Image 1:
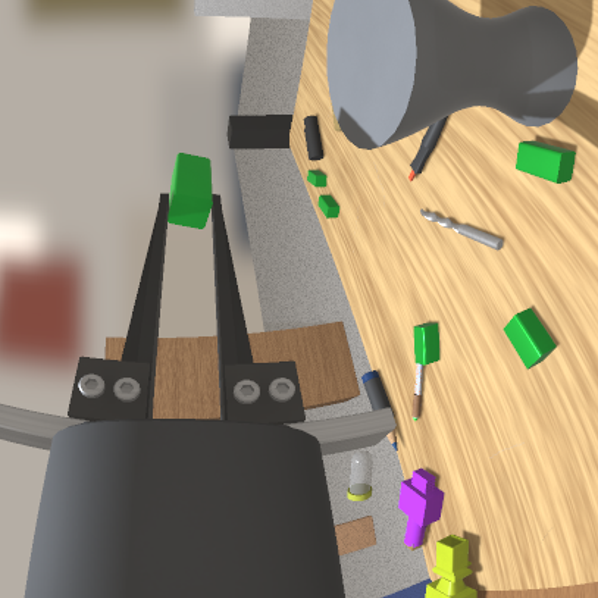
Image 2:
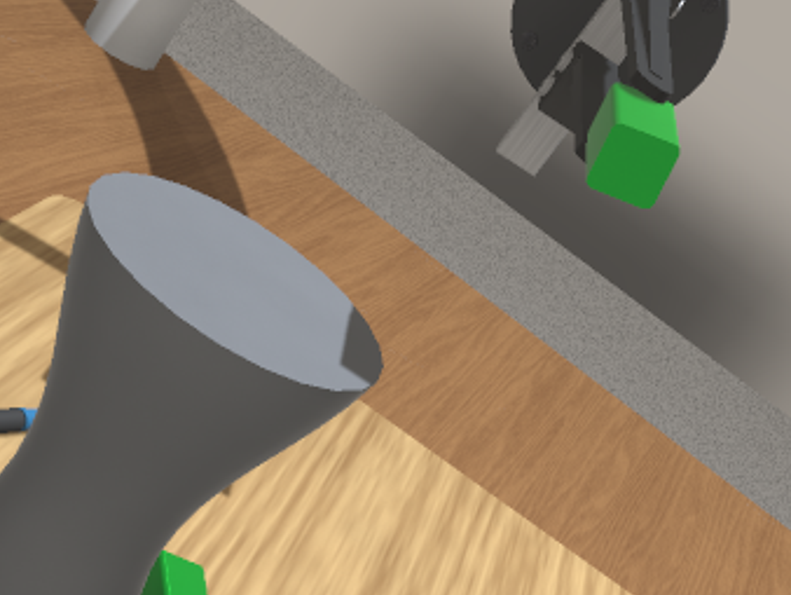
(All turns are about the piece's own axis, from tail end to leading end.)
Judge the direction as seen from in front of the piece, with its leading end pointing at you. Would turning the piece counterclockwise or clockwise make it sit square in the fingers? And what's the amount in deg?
12° clockwise

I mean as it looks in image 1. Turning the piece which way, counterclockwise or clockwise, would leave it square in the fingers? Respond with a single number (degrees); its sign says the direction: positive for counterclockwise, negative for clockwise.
12

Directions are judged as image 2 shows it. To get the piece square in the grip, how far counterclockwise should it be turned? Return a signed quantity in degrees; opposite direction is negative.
-12

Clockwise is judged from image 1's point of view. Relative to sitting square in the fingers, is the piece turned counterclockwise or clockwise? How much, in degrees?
12° clockwise
